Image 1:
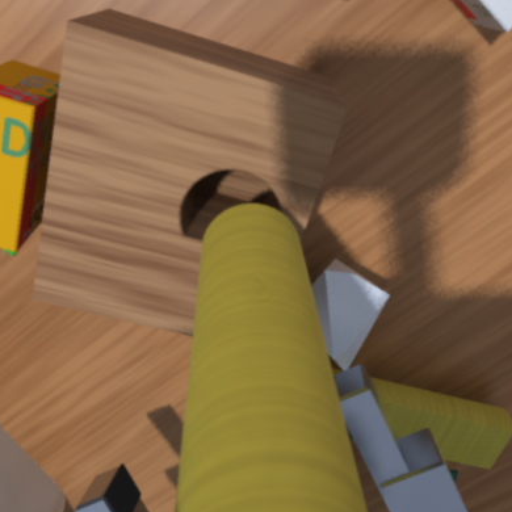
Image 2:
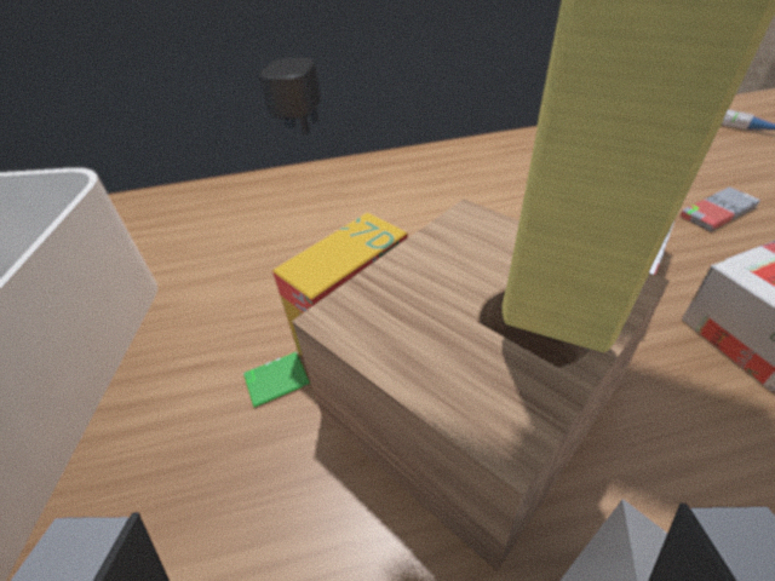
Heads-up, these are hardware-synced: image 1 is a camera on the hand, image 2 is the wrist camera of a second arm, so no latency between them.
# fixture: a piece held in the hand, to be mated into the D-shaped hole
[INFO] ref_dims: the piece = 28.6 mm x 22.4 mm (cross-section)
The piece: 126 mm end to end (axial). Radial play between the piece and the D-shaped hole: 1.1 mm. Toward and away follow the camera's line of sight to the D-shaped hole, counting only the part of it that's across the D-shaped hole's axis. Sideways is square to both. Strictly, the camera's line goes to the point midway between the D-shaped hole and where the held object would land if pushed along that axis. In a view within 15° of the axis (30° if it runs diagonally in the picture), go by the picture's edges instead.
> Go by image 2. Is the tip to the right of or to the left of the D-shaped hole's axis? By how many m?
0.006 m right
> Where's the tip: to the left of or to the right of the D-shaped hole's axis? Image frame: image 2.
Right
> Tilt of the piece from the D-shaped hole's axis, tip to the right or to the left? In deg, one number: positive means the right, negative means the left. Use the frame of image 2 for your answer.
-1.6
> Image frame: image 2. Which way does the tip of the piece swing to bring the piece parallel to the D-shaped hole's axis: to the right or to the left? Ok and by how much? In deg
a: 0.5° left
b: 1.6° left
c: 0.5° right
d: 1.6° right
d
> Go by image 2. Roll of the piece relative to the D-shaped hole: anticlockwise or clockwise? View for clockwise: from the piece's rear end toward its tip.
Anticlockwise
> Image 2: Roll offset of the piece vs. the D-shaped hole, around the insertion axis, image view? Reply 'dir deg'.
ccw 18.0
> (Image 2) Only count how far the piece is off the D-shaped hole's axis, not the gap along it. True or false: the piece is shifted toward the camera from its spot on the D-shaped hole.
True
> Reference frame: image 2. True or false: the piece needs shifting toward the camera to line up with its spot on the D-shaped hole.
False
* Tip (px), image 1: (251, 249)
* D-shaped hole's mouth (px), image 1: (231, 220)
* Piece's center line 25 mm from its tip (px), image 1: (254, 291)
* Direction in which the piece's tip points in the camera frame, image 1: [-0.05, -0.48, 0.88]
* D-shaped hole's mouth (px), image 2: (533, 323)
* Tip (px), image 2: (559, 315)
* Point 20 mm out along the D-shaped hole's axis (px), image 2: (546, 269)
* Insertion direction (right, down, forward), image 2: [0.06, 0.73, 0.68]
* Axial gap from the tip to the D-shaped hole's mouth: 0.011 m
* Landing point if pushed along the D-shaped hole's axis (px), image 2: (551, 342)
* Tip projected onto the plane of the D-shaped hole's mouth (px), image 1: (251, 235)
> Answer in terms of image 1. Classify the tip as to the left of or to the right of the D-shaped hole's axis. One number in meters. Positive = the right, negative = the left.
0.006
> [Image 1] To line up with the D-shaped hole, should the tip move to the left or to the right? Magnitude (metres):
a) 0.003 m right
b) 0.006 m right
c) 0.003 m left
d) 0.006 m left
d
